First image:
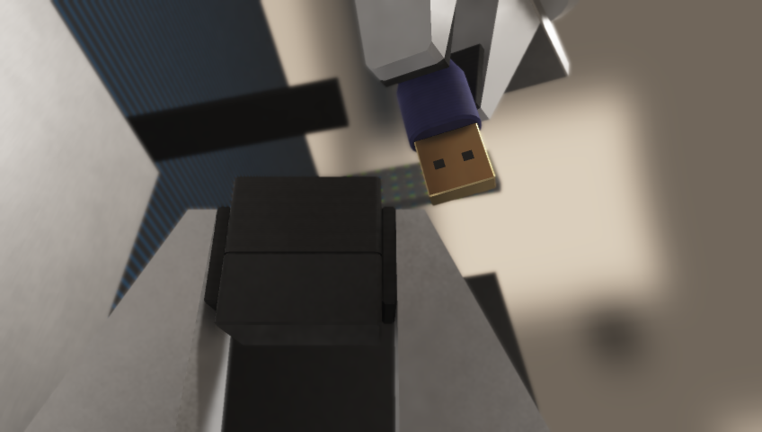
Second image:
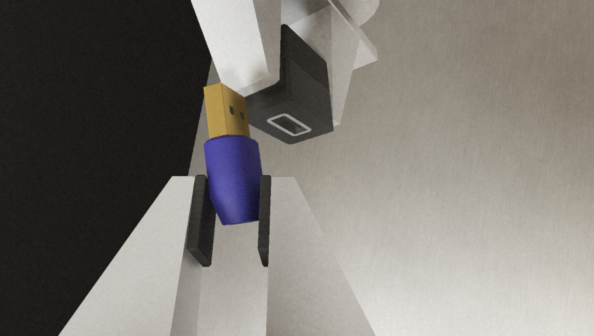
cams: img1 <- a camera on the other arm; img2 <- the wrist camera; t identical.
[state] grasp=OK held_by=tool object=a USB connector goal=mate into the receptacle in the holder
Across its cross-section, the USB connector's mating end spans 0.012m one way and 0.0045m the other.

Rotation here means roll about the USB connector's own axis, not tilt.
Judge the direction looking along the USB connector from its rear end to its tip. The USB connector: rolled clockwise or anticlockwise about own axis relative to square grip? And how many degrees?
19 deg anticlockwise

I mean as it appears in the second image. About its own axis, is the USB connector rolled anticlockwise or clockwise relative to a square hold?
Anticlockwise

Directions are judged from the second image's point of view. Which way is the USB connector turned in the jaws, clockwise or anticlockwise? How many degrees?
19 deg anticlockwise

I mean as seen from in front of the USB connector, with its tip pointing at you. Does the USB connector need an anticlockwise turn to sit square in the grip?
Yes

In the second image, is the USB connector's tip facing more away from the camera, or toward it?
Away
